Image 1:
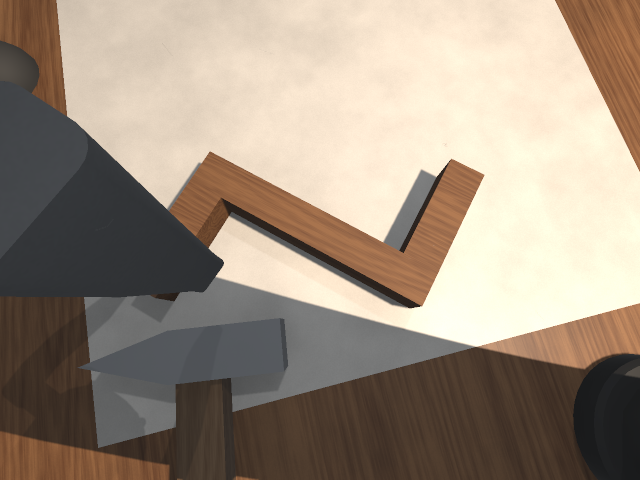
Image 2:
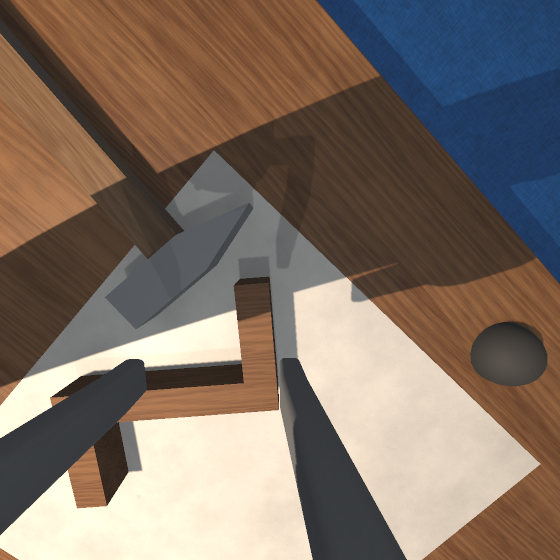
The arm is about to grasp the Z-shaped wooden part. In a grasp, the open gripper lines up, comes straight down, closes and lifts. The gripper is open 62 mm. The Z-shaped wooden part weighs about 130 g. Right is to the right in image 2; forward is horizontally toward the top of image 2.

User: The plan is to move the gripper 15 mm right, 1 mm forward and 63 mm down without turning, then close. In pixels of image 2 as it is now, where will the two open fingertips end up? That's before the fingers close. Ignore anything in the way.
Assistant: [212, 327] and [299, 327]

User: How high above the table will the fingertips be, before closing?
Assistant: 26 mm

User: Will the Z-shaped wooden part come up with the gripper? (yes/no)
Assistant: yes
